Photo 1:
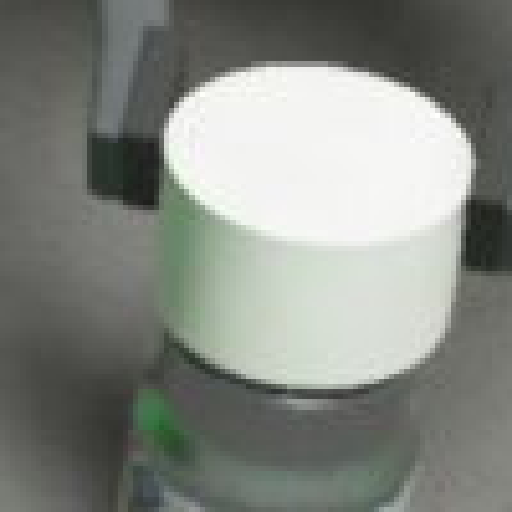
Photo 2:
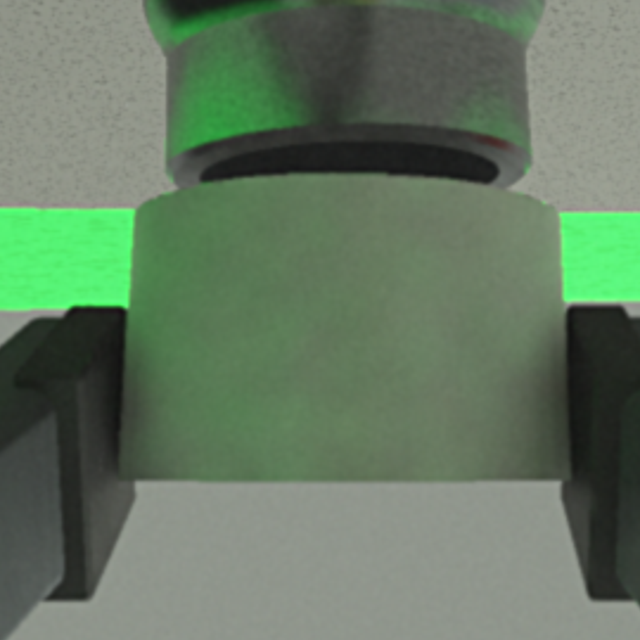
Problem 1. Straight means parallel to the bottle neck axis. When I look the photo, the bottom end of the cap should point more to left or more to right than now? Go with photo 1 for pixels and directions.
left

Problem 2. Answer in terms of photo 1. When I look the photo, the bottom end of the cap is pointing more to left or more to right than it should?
right

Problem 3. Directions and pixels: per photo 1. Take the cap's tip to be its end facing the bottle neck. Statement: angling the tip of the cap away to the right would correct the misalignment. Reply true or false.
false
